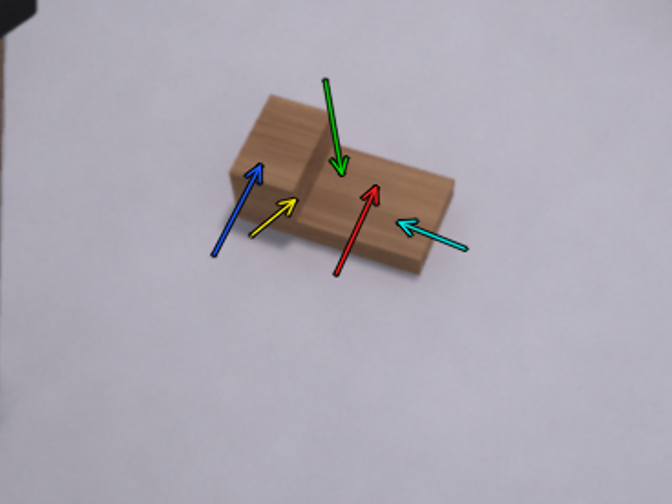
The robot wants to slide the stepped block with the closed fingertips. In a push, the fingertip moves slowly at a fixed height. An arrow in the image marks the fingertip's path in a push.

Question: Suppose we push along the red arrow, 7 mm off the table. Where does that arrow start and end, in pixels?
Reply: From (336, 274) to (375, 187)

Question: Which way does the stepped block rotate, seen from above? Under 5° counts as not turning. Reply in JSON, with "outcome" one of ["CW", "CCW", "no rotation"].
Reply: {"outcome": "CCW"}
